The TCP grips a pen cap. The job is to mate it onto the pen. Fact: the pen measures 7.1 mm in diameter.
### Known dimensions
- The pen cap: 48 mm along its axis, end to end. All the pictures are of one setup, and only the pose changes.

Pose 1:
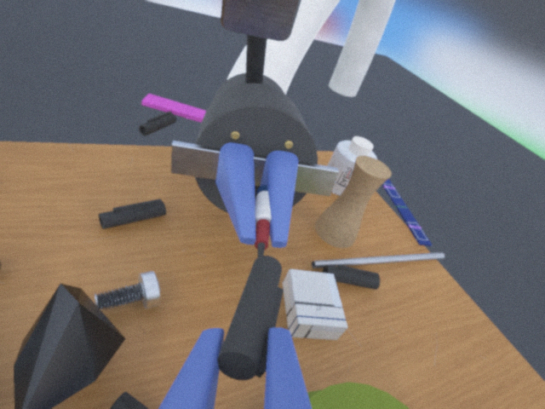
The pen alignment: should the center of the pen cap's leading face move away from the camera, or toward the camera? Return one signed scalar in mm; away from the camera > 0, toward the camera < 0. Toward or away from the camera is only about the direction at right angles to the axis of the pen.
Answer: 0.0
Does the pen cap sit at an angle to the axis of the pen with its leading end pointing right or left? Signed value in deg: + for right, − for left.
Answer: 9
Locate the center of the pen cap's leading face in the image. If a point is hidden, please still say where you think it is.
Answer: x=267, y=267
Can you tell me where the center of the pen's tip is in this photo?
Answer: x=259, y=261
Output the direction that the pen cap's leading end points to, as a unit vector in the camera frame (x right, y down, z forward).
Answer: [0.17, -0.45, 0.88]

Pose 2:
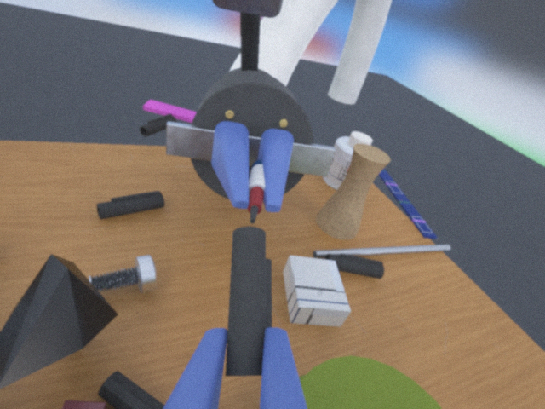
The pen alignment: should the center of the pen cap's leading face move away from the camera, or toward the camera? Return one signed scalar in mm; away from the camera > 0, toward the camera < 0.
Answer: 3.5
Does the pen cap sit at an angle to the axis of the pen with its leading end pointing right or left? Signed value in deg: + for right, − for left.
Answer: -7
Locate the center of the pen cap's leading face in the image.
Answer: x=249, y=232
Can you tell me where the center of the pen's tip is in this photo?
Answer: x=252, y=221
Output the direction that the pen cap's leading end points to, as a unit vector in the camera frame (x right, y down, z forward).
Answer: [-0.01, -0.89, 0.45]

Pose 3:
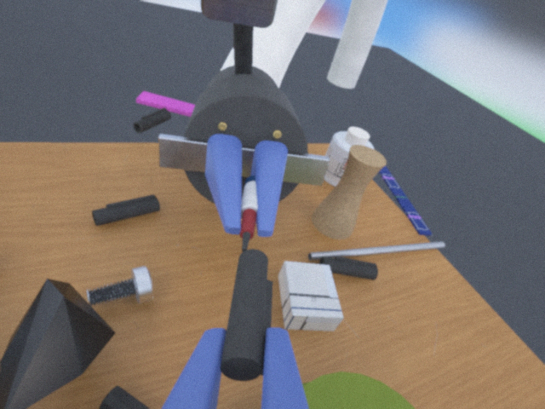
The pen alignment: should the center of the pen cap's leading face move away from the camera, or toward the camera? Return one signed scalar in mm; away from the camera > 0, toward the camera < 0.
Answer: -1.4
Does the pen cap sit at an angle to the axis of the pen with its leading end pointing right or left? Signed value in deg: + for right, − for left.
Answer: 0
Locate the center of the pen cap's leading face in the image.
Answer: x=253, y=259
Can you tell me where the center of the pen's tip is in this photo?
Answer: x=244, y=250
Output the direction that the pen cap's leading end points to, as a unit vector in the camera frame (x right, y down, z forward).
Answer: [0.02, -0.55, 0.84]

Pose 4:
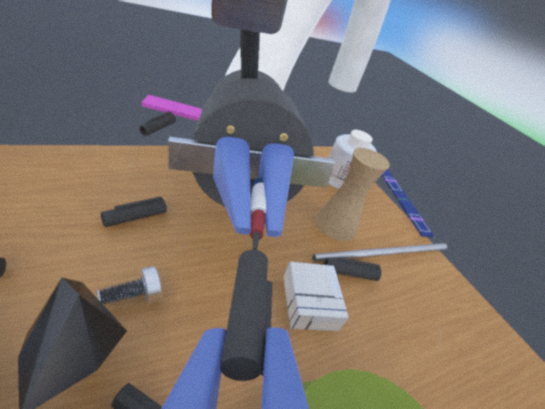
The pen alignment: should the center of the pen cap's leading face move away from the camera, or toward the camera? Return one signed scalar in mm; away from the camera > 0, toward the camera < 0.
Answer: 0.0
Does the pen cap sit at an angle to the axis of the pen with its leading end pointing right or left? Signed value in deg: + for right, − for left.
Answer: 0
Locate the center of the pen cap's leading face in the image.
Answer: x=253, y=260
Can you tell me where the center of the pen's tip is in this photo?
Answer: x=254, y=249
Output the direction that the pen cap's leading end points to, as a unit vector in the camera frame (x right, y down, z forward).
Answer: [0.02, -0.54, 0.84]

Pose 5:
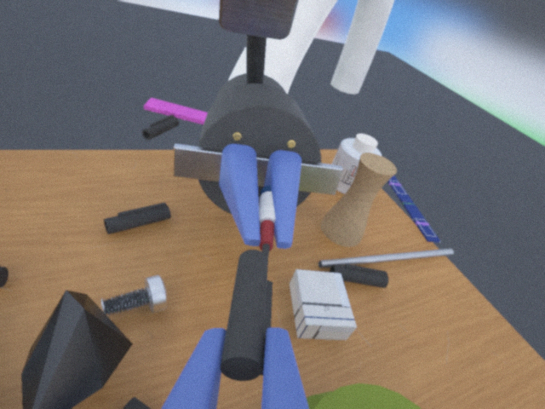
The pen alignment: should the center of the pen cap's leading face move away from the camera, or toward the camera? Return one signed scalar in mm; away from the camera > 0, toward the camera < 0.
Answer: 1.7
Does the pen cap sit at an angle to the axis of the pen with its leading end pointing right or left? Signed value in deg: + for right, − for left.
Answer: 0
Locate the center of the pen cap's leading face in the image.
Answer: x=253, y=260
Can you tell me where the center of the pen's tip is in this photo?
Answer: x=264, y=263
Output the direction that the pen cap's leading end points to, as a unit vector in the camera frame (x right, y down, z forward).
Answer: [0.02, -0.54, 0.84]

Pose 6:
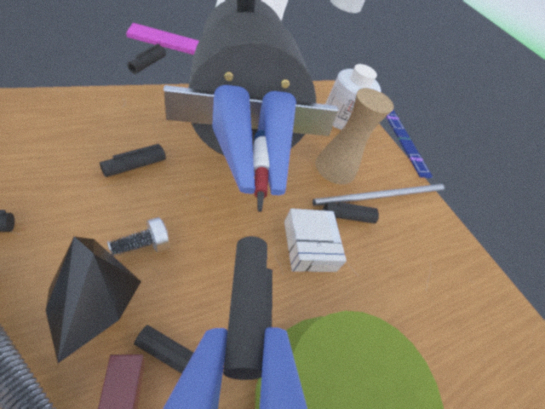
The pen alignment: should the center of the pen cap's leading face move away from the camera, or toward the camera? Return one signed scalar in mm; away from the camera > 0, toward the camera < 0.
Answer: 1.1
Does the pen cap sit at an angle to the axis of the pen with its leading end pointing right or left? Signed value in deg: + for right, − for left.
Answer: 0
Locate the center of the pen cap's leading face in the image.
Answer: x=252, y=245
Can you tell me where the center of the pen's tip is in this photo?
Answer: x=259, y=210
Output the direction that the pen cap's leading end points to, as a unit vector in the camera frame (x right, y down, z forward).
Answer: [0.01, -0.74, 0.67]

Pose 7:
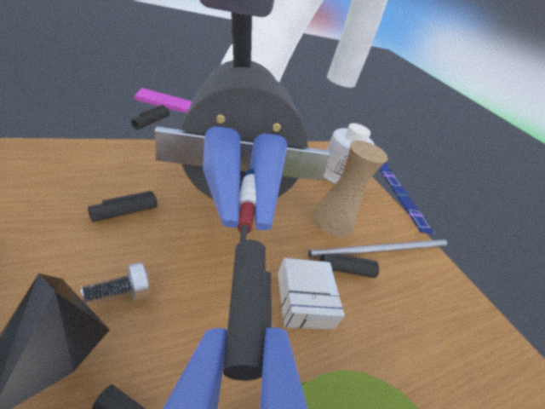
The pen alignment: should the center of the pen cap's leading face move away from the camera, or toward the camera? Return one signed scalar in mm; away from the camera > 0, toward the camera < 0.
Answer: -0.6
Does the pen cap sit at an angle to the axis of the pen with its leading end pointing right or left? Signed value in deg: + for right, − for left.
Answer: -3
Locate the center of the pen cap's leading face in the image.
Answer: x=250, y=249
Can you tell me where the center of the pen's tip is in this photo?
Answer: x=241, y=243
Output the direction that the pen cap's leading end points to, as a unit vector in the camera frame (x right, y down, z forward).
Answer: [-0.01, -0.69, 0.73]

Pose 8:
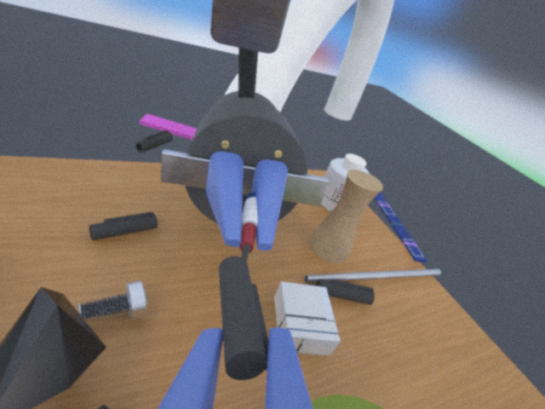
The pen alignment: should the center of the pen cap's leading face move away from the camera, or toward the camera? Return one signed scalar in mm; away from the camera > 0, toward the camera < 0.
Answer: -2.7
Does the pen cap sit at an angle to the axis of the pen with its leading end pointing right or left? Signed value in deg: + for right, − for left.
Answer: -12
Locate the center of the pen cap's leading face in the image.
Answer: x=233, y=267
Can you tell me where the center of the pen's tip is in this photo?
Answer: x=243, y=262
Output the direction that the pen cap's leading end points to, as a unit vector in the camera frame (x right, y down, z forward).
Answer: [-0.19, -0.45, 0.87]
